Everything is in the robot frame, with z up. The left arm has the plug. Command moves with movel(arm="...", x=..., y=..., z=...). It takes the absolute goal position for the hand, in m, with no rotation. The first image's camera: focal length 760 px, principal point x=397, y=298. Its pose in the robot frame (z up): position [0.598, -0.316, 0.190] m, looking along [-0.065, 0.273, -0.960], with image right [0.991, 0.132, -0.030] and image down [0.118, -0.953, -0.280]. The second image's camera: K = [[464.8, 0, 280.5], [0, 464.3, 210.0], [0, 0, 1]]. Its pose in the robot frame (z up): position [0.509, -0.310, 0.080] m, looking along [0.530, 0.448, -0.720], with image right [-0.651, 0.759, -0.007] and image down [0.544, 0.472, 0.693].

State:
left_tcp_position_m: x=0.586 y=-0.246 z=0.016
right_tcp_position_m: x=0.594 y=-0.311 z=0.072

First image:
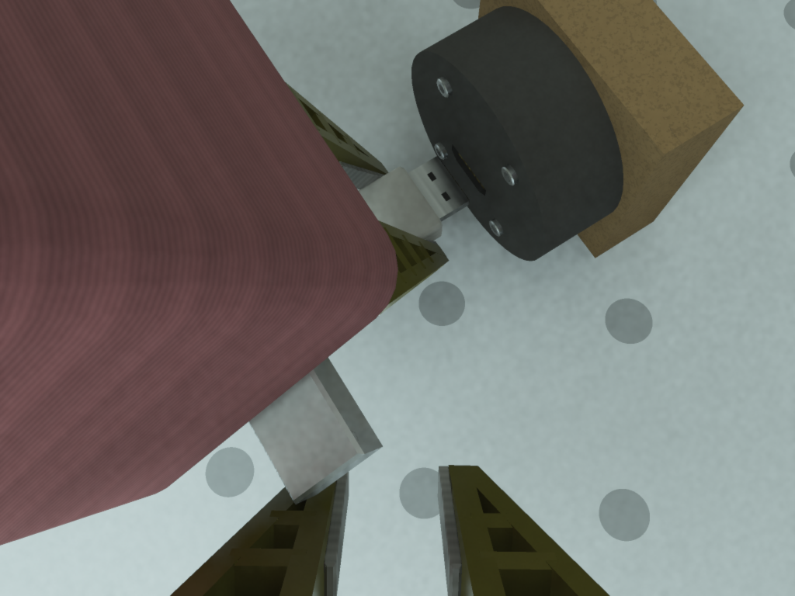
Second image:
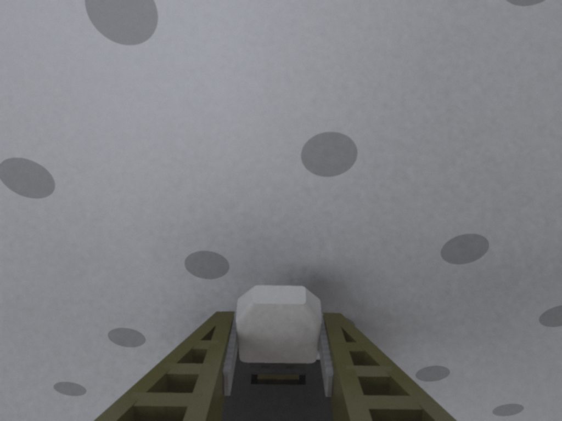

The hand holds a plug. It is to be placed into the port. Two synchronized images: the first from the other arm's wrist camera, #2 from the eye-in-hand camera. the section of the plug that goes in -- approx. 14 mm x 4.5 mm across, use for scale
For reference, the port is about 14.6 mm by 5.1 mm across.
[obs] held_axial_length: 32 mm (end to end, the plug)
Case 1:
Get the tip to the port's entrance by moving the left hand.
movel(arm="left", x=0.589, y=-0.243, z=0.016)
